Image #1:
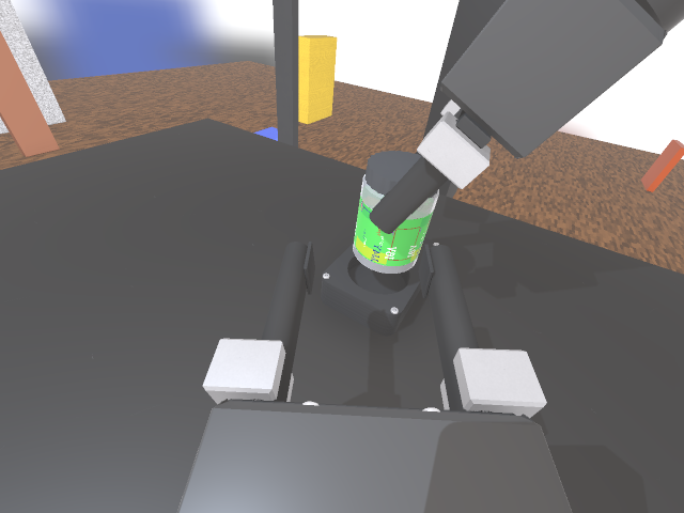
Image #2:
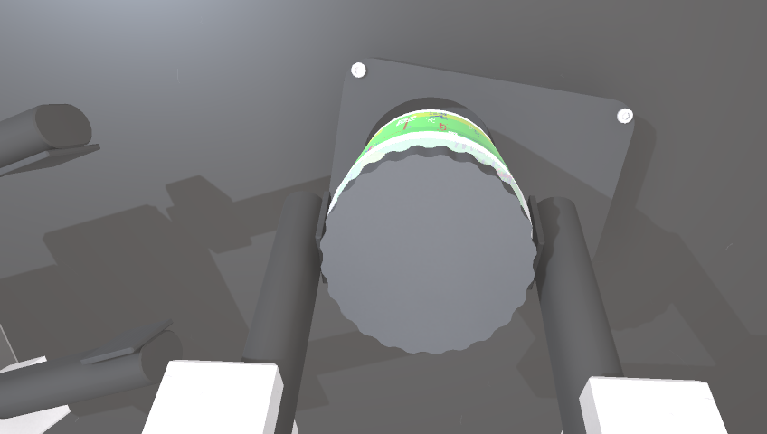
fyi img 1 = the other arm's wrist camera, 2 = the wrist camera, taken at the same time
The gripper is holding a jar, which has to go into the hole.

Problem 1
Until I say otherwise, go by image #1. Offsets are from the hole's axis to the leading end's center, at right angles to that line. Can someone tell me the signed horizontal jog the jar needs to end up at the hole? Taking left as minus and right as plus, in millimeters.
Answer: -1 mm
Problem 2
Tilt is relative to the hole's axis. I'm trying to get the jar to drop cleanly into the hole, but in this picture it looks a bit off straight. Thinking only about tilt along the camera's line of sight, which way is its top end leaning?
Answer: Toward the camera
